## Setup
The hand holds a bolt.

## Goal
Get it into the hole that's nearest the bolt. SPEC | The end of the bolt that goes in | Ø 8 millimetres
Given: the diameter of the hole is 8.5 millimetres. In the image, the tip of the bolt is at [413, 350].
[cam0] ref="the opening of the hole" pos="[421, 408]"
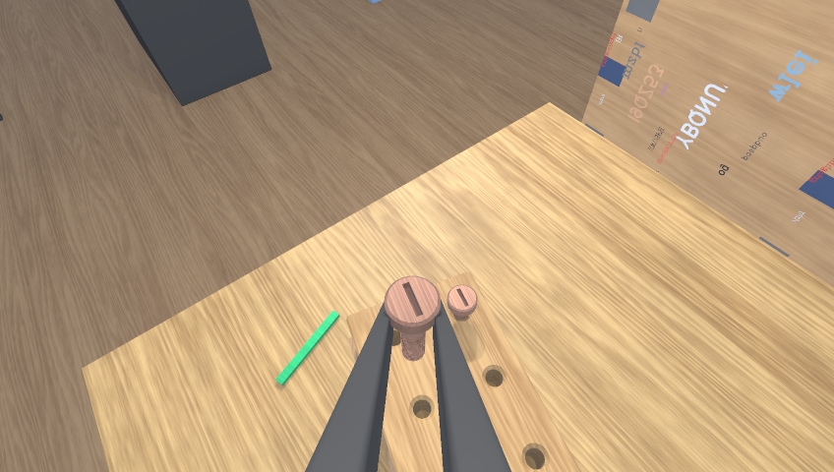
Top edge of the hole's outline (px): [421, 398]
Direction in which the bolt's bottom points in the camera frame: [0.00, 0.58, 0.81]
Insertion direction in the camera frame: [0.03, 0.58, 0.81]
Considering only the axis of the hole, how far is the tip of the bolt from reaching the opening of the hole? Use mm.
Hard to tell from nearly end-on: roughly 62 to 84 mm. A look from the side would settle it.
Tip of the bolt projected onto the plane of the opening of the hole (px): [419, 403]
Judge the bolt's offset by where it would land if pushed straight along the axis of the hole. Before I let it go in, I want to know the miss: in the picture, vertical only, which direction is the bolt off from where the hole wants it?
Up
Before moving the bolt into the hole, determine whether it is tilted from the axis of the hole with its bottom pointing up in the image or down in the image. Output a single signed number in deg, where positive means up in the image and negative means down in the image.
0
